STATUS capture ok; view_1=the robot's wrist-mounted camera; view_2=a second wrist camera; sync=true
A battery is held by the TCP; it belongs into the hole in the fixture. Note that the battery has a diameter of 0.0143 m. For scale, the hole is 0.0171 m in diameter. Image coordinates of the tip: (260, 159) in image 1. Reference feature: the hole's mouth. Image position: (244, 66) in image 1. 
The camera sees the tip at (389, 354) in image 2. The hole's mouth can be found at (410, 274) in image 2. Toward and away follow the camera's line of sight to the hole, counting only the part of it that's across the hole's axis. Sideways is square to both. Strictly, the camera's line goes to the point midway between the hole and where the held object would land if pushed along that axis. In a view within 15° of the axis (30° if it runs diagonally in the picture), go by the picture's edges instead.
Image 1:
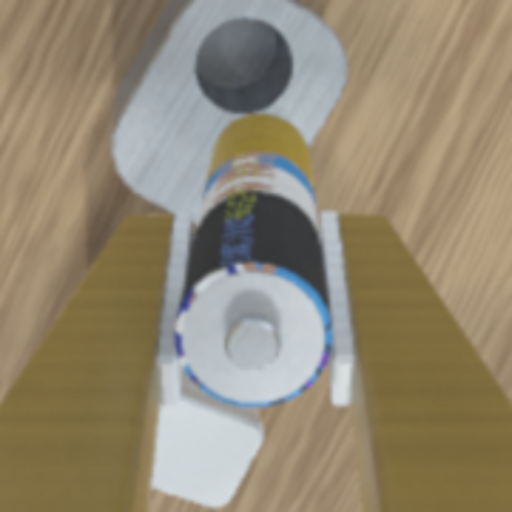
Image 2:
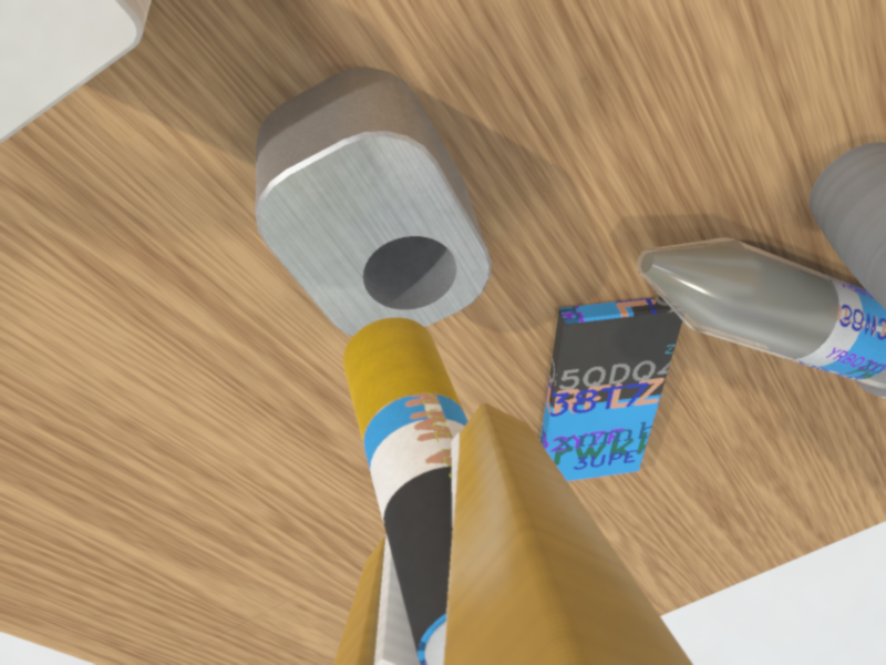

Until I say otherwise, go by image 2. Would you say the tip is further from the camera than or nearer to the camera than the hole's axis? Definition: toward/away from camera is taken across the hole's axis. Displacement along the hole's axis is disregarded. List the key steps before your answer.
Image 2: tip at (389, 354), hole at (410, 274)
Image 1: tip at (260, 159), hole at (244, 66)
Let g be the gap along the axis, d the offset away from image 2's camera, and s the offset to the right in image 2
s ≈ -5.9 mm
In image 2 it looks 11.3 mm out along the axis: 0.64 g + 0.77 d + 0.02 s = 11.3
In image 1 it looks -4.8 mm across the axis (right is positive): 0.99 d - 0.17 s = -4.8
Solving: g = 24.9 mm, d = -5.9 mm
Answer: nearer
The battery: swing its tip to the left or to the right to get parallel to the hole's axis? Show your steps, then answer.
Tip at (389, 354)
30 mm back along its center line: (437, 498)
If it were straight, that would be at (416, 522)
The difference has a component of 25.2 px to the right
At about 8.06 px/mm, that's 25.2 / 8.06 = 3.1 mm
Its rear end leans asin(3.1 / 30) = 6° that way, so its tip points to the left
Answer: right
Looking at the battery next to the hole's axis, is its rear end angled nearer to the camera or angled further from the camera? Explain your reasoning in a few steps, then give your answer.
If it were straight, the battery would be seen about 45° from end-on
It's seen about 39° from end-on
Its rear end leans 45 - 39 = 6° nearer to the camera, so its tip points further from the camera
Answer: nearer
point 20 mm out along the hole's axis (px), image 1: (261, 96)
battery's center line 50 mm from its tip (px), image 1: (253, 339)
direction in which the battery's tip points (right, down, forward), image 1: [0.02, -0.21, 0.98]
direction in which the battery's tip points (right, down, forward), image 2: [-0.25, -0.57, 0.78]
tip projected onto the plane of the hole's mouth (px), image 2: (372, 255)
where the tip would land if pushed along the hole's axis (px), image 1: (239, 113)
